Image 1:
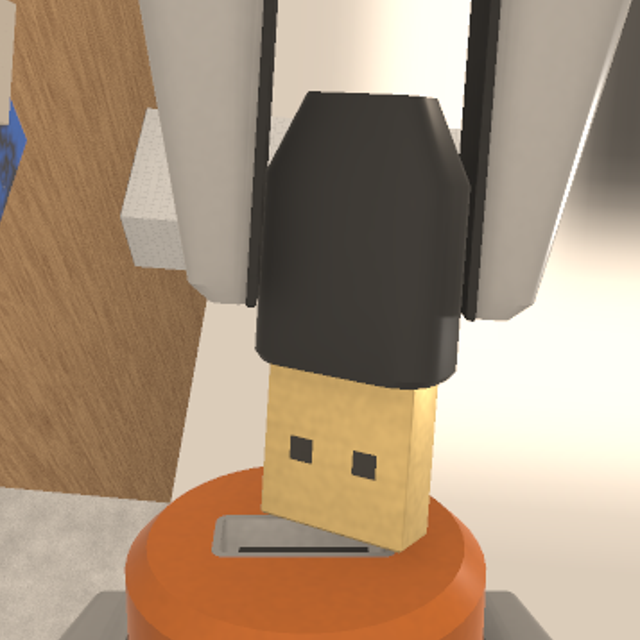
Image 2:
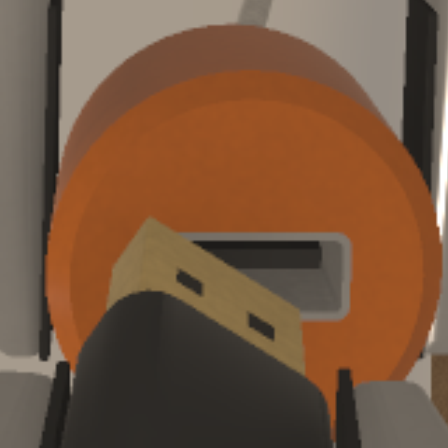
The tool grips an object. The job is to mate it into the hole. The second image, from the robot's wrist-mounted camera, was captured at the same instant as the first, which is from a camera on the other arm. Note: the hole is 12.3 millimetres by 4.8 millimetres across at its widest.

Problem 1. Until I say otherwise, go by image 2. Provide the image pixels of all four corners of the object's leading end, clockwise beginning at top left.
[149, 213], [302, 309], [263, 362], [111, 268]
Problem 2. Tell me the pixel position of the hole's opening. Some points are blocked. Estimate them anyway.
[250, 276]
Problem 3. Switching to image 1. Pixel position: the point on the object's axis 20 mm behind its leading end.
[360, 260]
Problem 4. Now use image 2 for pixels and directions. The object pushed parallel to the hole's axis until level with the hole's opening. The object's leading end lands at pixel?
[206, 285]
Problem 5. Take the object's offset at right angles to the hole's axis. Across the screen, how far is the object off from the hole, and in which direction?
2.9 mm to the left
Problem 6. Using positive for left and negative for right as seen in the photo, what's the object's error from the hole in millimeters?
+2.9 mm
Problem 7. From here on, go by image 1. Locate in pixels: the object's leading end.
[342, 524]
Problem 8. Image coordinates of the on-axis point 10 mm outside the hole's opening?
[303, 410]
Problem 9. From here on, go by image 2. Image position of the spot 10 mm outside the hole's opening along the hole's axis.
[263, 332]
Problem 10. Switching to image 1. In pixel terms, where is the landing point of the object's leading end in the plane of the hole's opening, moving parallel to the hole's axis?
[342, 531]
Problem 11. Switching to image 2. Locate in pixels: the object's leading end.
[206, 288]
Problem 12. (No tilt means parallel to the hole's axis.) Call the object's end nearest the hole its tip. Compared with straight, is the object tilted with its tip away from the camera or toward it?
It's tilted with its tip toward the camera.
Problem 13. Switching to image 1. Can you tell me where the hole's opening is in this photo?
[303, 535]
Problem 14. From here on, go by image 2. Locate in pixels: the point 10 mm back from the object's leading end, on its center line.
[204, 369]
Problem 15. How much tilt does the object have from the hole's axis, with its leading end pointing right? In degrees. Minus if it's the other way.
+5
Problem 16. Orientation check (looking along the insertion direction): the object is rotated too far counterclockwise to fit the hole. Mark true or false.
False
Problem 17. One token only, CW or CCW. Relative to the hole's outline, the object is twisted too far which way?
CW
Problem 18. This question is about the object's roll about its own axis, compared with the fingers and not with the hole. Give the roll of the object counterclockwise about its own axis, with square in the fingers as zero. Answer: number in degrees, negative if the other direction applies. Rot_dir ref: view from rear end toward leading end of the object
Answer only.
-32
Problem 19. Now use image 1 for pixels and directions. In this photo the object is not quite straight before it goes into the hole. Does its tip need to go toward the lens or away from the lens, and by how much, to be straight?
Away from the lens, 8°
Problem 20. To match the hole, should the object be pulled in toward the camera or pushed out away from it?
Pulled in
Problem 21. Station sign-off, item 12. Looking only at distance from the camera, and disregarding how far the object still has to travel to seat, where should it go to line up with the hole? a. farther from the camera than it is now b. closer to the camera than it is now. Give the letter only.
b
